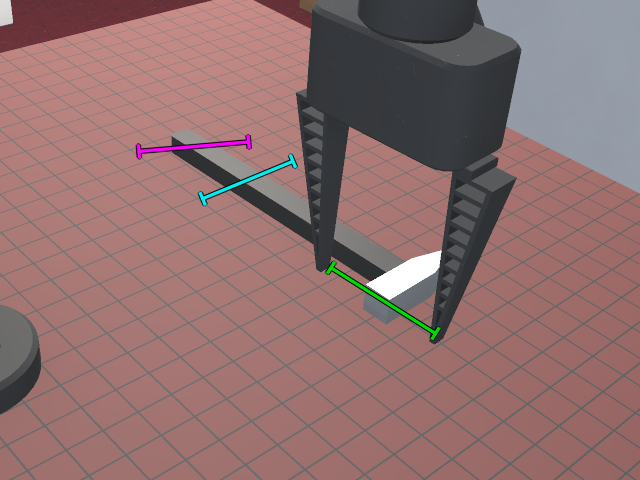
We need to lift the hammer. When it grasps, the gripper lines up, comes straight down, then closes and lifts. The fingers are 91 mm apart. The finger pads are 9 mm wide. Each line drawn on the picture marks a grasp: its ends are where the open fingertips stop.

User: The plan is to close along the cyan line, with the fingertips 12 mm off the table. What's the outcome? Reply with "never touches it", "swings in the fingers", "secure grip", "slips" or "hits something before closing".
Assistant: swings in the fingers
